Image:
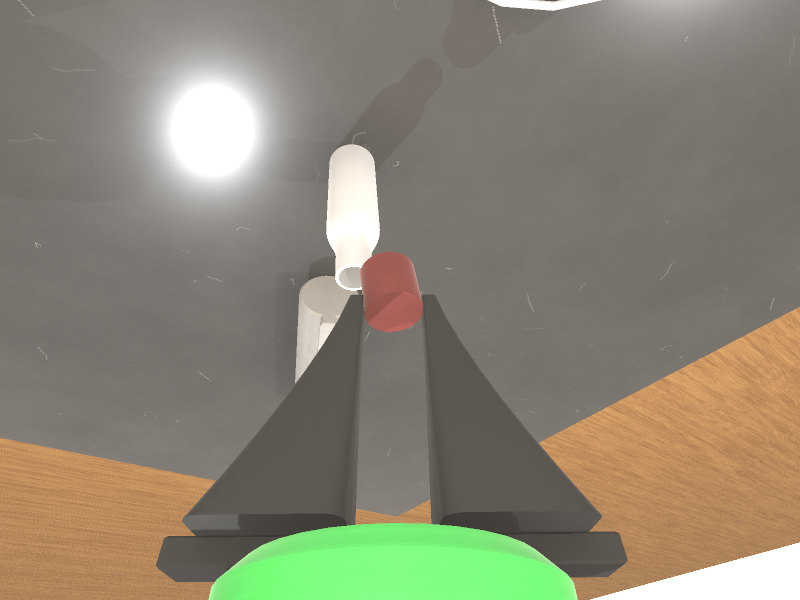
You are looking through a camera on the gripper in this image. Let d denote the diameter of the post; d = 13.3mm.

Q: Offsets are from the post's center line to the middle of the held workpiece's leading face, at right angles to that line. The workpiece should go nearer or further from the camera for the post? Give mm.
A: Further, 8.4 mm.
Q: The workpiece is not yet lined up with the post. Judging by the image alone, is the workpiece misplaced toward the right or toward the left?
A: Toward the right
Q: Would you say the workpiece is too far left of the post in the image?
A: No
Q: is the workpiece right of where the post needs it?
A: yes
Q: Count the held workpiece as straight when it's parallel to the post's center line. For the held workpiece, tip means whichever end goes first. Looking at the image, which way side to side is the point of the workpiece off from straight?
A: Left
